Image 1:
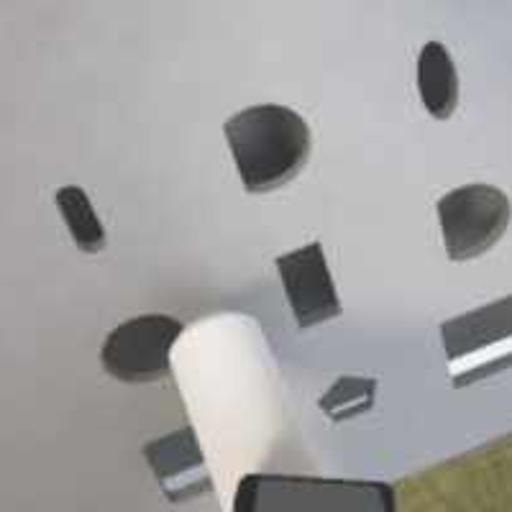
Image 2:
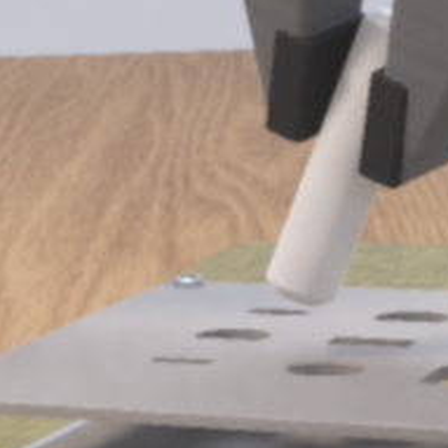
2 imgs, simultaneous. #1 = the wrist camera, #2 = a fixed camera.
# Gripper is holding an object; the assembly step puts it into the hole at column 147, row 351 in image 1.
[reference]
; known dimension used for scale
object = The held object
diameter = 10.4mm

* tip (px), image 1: (209, 330)
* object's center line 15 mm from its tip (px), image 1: (257, 453)
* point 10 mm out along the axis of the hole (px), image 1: (160, 410)
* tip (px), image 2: (297, 297)
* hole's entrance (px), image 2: (326, 368)
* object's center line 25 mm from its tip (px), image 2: (360, 132)
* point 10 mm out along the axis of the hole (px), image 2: (326, 297)
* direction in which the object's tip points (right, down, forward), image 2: [-0.29, 0.89, 0.35]
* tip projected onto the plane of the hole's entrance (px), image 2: (297, 354)
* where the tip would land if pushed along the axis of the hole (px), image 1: (195, 283)
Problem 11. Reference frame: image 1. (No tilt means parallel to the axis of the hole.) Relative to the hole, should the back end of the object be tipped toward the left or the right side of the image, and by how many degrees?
Toward the left side, 5 degrees
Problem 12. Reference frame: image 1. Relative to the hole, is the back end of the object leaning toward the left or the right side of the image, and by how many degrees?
Toward the right side, 5 degrees
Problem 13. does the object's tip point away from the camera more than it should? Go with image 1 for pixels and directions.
no
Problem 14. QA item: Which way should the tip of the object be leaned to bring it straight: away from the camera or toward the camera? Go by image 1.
The tip should be leaned 20° away from the camera.
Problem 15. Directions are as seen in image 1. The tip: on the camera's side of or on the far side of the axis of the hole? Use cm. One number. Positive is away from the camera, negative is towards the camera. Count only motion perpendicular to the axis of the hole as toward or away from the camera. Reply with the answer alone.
-0.82
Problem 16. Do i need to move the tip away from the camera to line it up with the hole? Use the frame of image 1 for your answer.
yes
